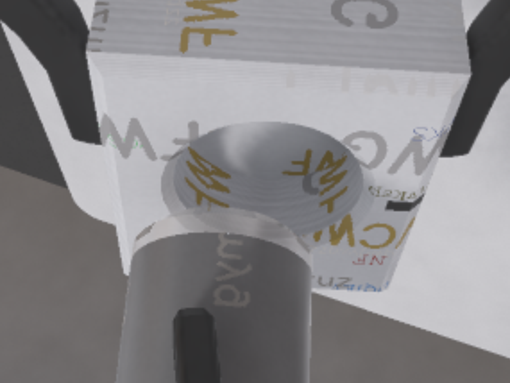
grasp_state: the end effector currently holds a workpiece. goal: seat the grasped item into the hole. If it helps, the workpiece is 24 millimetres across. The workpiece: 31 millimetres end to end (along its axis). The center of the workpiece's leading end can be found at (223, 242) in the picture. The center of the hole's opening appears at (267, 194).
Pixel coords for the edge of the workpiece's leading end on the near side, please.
(223, 207)
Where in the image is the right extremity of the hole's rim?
(362, 199)
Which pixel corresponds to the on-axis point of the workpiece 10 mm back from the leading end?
(218, 311)
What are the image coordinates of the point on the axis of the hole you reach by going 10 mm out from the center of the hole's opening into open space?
(265, 254)
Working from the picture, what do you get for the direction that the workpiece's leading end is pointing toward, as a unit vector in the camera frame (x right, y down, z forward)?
[0.06, -0.92, 0.38]
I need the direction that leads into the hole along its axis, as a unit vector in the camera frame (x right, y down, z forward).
[0.04, -0.87, 0.50]
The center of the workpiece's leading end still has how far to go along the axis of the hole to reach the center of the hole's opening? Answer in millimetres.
8.4 mm
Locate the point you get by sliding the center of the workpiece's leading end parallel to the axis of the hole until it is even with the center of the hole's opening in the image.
(227, 193)
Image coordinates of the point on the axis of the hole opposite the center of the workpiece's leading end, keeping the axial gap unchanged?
(265, 244)
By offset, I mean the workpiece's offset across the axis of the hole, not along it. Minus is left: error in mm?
-5.7 mm
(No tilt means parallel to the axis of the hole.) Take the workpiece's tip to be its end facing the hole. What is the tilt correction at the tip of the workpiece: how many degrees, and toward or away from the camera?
7.3° away from the camera
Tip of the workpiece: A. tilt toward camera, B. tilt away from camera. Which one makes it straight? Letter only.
B
